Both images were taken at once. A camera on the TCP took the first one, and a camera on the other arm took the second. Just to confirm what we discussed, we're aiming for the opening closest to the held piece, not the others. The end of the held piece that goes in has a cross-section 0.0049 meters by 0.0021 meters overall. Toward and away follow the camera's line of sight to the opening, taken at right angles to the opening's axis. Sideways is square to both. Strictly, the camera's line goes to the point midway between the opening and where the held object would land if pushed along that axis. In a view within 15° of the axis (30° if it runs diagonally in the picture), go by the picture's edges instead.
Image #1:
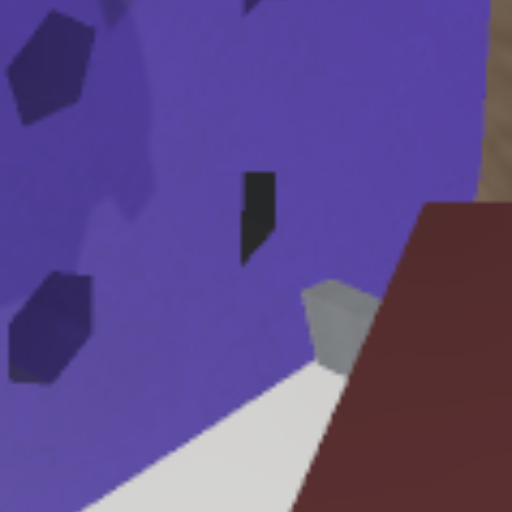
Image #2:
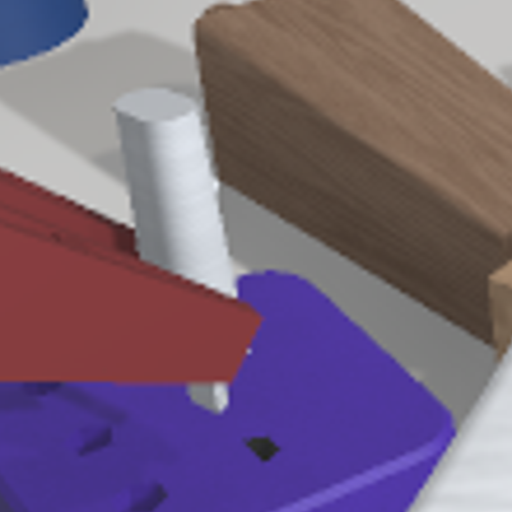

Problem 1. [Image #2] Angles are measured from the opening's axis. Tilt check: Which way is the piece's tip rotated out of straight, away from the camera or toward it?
The tip is rotated 3° toward the camera.
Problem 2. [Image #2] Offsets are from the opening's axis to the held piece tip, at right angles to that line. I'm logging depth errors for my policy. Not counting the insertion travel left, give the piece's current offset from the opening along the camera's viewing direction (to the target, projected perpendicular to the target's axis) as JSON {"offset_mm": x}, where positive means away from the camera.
{"offset_mm": -1.8}
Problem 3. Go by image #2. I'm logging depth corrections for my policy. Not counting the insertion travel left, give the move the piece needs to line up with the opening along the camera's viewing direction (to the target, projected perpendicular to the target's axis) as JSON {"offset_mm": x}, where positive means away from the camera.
{"offset_mm": 1.8}
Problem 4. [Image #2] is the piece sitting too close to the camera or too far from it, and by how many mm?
too close to the camera, 1.8 mm
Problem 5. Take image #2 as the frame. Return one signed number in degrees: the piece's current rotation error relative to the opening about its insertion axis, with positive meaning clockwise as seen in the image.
-14
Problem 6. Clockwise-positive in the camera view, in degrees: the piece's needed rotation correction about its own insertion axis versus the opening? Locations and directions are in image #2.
14°
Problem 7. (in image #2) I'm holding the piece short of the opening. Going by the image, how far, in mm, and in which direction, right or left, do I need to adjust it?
4.7 mm, right
